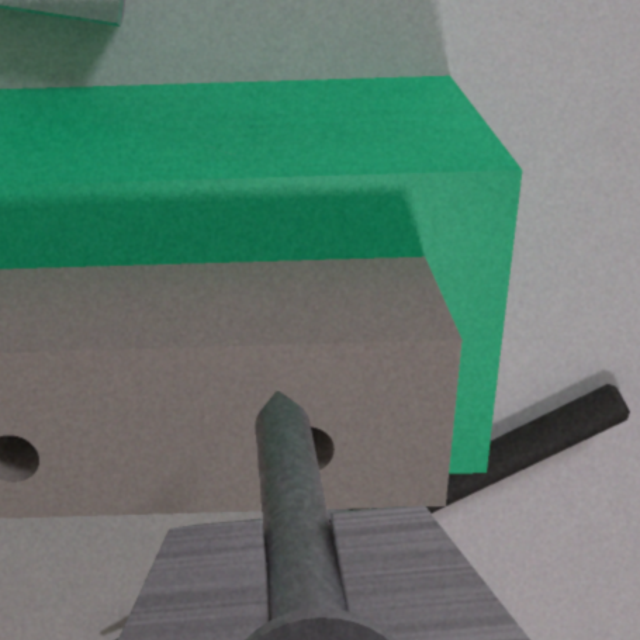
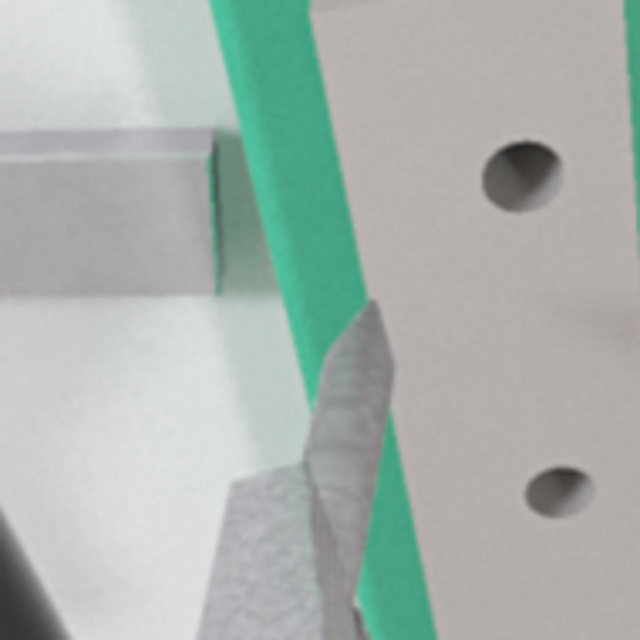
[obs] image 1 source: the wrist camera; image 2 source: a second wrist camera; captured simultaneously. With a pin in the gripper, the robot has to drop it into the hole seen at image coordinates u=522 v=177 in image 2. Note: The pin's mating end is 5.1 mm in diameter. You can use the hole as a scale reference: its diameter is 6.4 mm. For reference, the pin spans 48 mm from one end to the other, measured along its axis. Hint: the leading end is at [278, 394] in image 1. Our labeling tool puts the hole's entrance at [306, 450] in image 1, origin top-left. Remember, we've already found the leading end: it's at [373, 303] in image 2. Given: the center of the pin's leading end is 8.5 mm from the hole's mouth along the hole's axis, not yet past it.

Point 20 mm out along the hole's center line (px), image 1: [323, 564]
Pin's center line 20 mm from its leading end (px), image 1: [290, 485]
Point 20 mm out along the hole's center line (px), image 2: [554, 325]
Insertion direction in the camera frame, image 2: [0.08, -0.62, 0.78]
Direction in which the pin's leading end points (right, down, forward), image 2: [0.21, -0.64, 0.74]
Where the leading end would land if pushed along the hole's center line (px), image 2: [371, 244]
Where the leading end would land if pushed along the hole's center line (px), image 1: [272, 353]

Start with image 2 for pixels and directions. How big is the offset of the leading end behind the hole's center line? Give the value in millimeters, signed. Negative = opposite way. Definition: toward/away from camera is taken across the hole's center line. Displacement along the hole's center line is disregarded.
4.2

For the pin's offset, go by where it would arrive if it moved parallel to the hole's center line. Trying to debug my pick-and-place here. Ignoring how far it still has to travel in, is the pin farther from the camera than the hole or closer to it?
Farther

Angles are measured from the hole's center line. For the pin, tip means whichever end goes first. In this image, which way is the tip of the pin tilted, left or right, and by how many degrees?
Right, 8 degrees

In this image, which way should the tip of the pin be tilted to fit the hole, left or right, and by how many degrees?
Left, 8 degrees
